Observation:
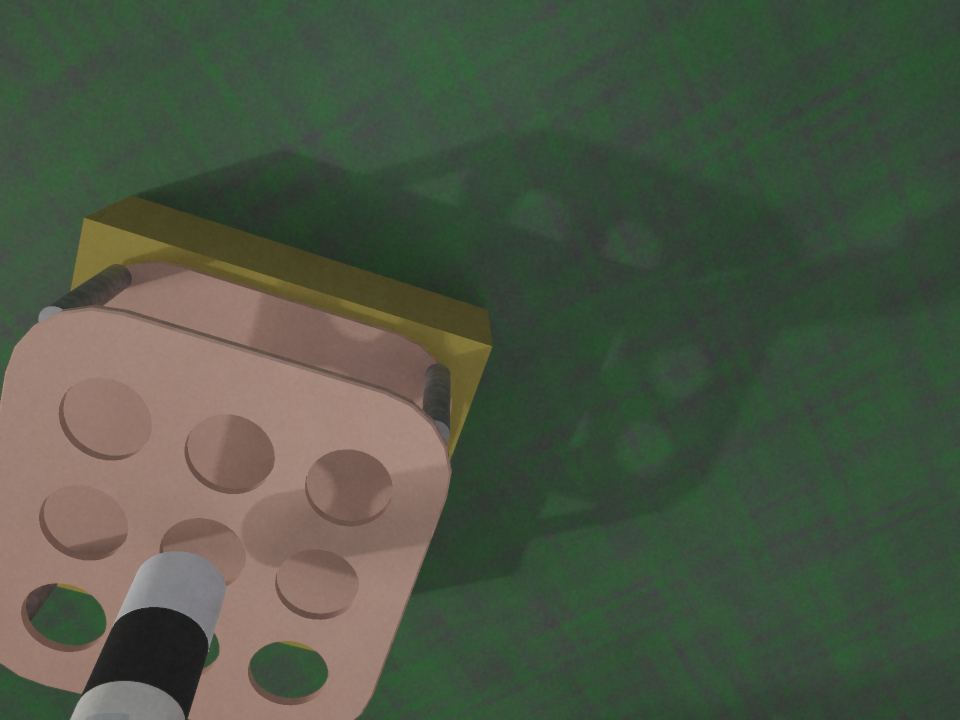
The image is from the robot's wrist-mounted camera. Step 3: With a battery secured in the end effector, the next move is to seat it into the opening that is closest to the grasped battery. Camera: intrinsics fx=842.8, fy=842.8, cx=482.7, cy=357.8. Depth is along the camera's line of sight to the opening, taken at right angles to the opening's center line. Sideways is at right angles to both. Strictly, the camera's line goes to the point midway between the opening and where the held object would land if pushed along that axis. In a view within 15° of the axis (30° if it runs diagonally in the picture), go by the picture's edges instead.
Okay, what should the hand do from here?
Swing the battery's rear end 4° left and 4° closer to the camera, pivoting on its tip. Move the battery 1.0 mm right and 0.6 mm farther from the camera. Then guide it straight in.
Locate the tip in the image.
(181, 584)
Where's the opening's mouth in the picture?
(202, 555)
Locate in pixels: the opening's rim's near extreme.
(219, 522)
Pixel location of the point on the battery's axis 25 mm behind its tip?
(134, 710)
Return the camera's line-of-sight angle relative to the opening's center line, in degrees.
37°
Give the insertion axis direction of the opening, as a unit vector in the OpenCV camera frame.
[-0.03, -0.35, 0.94]
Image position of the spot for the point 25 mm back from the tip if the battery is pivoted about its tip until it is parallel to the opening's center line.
(125, 696)
